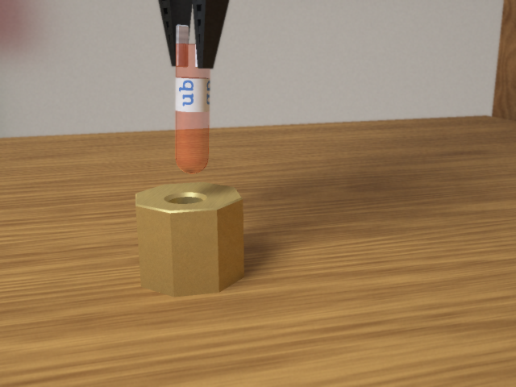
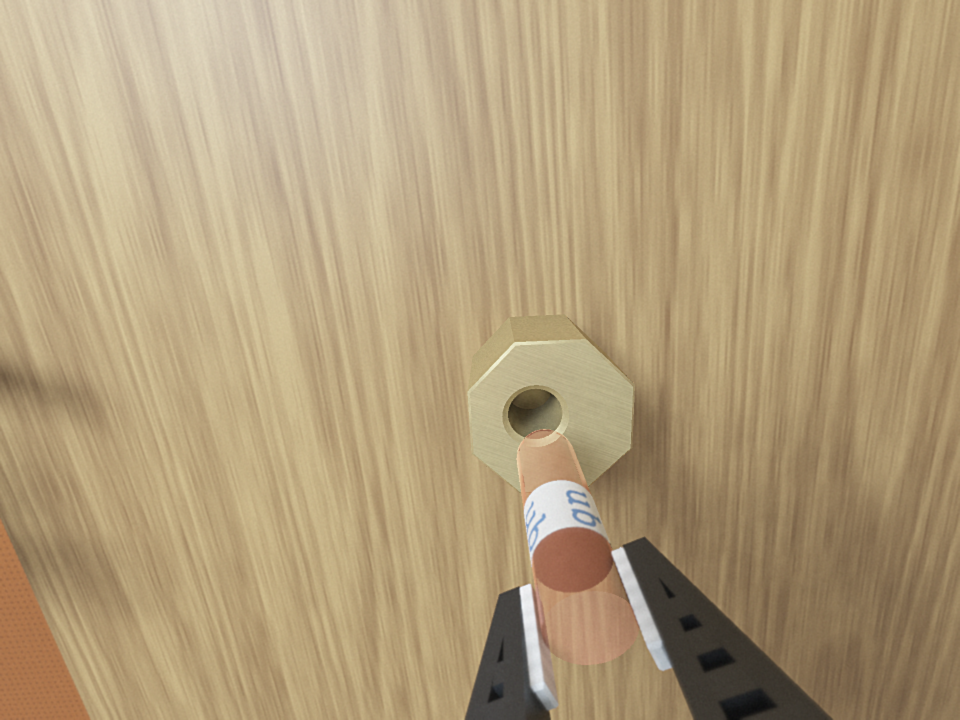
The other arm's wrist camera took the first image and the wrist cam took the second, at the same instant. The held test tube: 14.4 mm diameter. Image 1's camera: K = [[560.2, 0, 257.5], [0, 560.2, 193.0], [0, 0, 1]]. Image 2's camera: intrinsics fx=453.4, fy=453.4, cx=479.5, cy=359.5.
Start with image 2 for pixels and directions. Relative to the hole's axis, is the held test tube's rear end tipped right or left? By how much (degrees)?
Right, 0.7°

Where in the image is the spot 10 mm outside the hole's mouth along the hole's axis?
[539, 431]

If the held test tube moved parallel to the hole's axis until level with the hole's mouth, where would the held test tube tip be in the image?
[538, 427]

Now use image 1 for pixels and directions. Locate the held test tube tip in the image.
[191, 173]

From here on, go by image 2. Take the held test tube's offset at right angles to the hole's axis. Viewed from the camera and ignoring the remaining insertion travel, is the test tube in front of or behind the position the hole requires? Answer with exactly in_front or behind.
behind

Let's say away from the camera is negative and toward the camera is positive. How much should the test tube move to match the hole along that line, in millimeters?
+3.3 mm

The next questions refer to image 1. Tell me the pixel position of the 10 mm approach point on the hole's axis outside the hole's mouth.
[184, 175]

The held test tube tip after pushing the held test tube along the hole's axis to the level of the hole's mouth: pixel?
[192, 197]

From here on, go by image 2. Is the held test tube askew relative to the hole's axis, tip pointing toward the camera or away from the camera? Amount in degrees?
Toward, 3.1°

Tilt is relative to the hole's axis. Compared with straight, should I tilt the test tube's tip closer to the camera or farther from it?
Farther from the camera.

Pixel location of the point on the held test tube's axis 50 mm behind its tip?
[583, 602]

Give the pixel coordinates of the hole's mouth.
[535, 416]

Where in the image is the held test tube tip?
[542, 444]

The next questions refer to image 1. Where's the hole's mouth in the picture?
[185, 197]

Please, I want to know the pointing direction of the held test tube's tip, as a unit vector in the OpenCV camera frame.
[-0.04, 0.97, 0.23]

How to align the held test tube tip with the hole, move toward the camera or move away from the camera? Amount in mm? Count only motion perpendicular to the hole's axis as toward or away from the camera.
Toward, 0.9 mm

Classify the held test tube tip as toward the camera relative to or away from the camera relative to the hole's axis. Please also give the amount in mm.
Away, 0.9 mm

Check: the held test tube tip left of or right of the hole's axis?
Right

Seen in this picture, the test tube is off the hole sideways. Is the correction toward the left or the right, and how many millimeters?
Toward the left, 3.2 mm

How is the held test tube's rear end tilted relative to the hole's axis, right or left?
Right

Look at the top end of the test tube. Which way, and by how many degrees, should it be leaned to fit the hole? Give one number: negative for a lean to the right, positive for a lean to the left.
+2.8°
